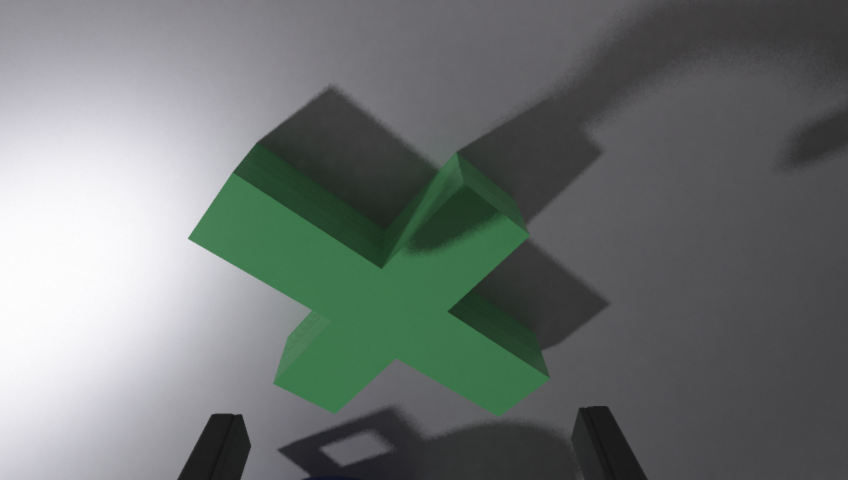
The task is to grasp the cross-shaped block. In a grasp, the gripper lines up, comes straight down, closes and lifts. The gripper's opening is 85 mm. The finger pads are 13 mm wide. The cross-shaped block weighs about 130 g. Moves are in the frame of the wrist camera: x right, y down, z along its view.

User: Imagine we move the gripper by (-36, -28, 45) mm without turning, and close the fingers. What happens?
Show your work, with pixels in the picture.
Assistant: Open fingertips: (193, 299) and (433, 296)
Their height above the table: 16 mm
Way in: a finger hits the cross-shaped block at (435, 326).
Answer: A finger hits the cross-shaped block on the way in.

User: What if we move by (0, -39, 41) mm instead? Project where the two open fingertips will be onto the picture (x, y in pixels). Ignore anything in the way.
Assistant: (292, 269) and (536, 266)

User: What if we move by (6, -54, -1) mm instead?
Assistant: (268, 218) and (596, 216)

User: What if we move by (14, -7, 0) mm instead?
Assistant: (300, 401) and (627, 395)
